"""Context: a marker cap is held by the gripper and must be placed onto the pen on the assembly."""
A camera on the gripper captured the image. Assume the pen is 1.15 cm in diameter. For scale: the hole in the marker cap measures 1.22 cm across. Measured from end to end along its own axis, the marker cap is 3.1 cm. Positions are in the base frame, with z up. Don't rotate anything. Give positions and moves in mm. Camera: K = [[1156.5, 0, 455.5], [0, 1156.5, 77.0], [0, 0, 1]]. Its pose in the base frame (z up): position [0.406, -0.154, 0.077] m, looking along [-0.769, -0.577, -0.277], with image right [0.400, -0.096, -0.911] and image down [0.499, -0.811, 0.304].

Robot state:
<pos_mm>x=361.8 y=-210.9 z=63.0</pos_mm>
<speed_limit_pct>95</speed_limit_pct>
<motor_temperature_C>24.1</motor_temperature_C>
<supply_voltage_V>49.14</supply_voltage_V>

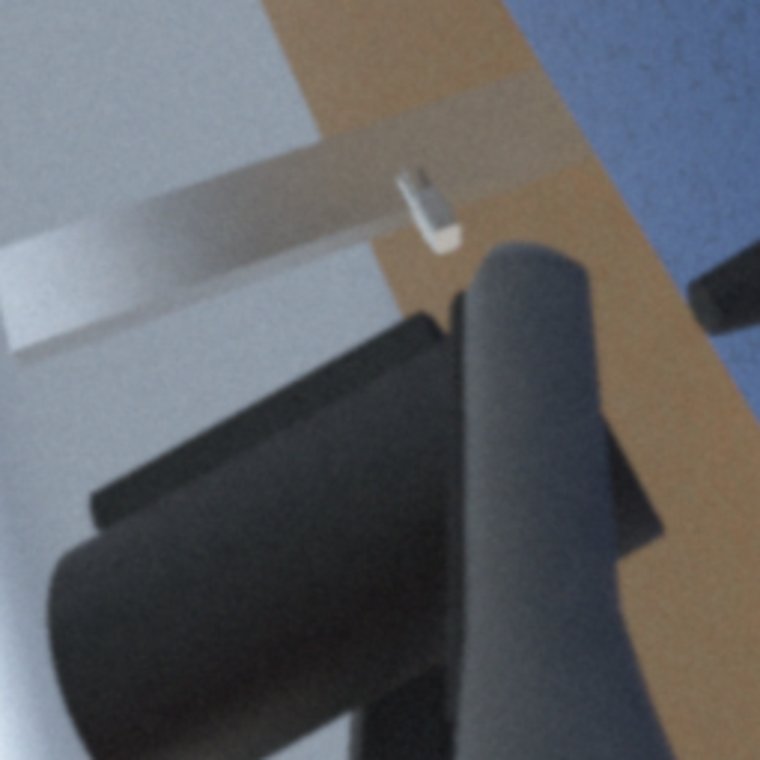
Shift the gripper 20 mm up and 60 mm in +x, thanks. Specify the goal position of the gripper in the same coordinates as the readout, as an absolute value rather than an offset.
x=421.8 y=-210.9 z=83.0
